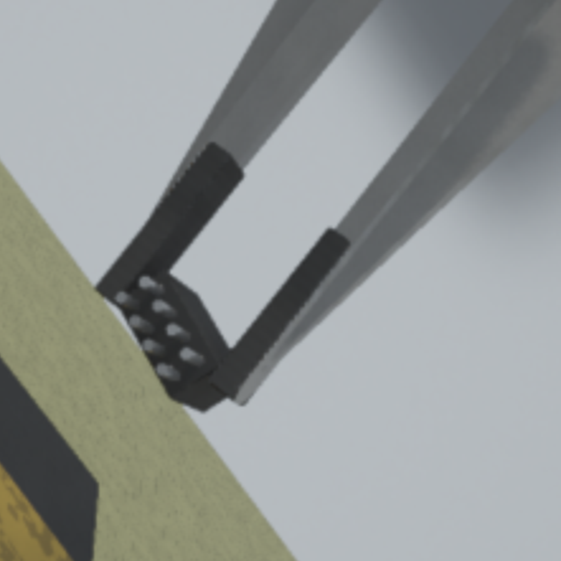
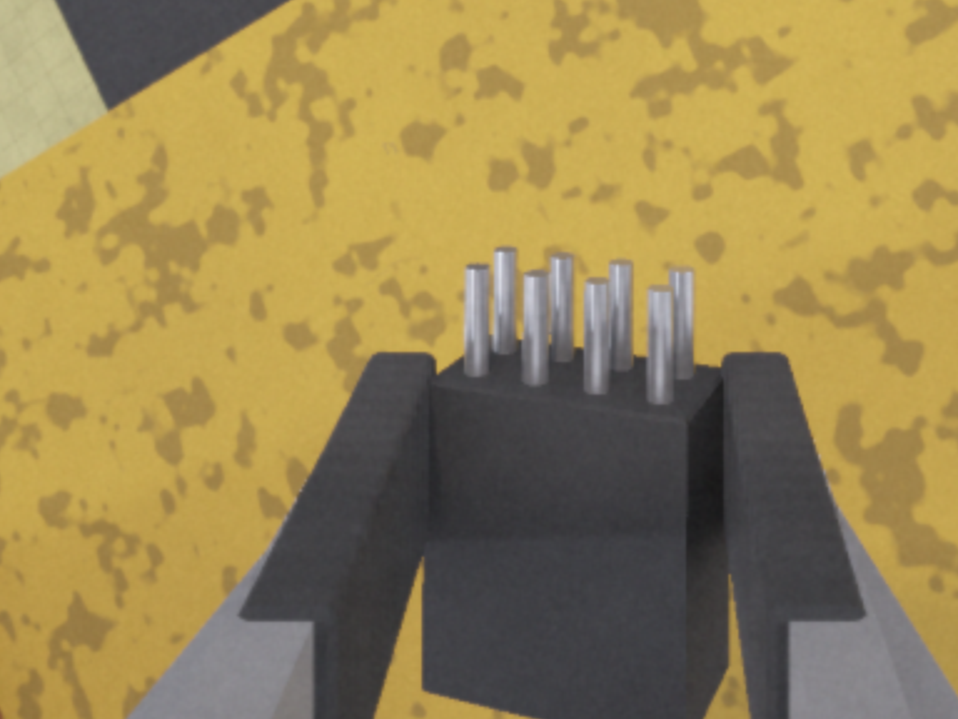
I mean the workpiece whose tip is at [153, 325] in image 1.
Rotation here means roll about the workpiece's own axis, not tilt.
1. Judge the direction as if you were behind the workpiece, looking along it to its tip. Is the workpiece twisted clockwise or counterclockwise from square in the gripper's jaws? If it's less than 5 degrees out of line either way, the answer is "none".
counterclockwise
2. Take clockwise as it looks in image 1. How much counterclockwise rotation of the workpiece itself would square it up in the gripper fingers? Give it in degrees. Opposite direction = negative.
20
